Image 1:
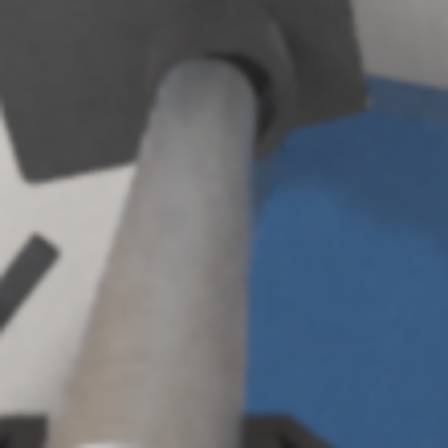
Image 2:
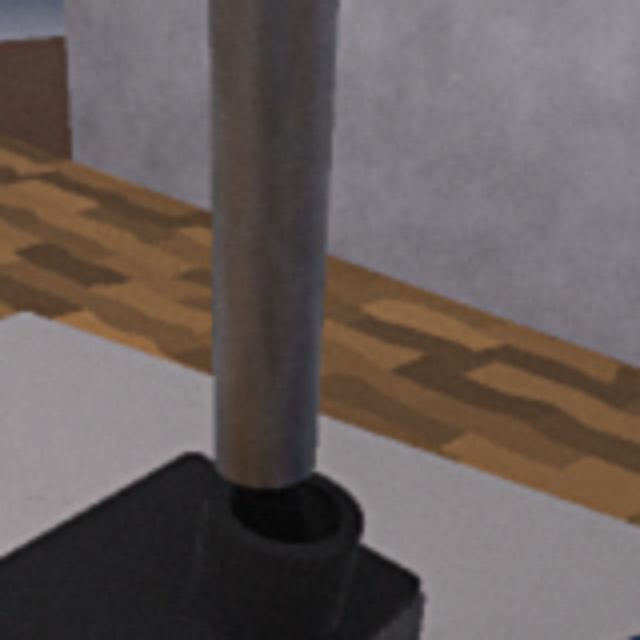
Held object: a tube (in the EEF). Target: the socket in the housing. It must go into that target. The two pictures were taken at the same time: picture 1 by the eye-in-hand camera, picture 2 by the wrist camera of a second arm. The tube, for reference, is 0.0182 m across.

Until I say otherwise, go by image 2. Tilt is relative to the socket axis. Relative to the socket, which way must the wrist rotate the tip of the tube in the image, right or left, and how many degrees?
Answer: Left, 9 degrees
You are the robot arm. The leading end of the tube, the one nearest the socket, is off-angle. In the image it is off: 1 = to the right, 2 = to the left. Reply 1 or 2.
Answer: 1
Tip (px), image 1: x=205, y=105
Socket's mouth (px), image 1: x=223, y=103
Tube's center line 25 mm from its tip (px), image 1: x=198, y=149
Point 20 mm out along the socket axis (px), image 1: x=230, y=148
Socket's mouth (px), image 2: x=285, y=507
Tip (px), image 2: x=265, y=460
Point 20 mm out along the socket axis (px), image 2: x=307, y=415
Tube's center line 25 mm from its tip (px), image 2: x=267, y=330
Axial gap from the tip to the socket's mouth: 9.4 mm
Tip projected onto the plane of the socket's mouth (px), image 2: x=256, y=502
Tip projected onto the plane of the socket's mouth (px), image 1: x=203, y=85
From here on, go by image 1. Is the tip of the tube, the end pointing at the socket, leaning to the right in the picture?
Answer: Yes
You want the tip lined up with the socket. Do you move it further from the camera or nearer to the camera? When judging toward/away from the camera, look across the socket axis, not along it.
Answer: Further
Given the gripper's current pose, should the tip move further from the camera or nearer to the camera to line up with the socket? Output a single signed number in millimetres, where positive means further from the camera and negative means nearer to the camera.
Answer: +4.4
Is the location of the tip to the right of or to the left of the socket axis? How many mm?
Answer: Left, 3.3 mm
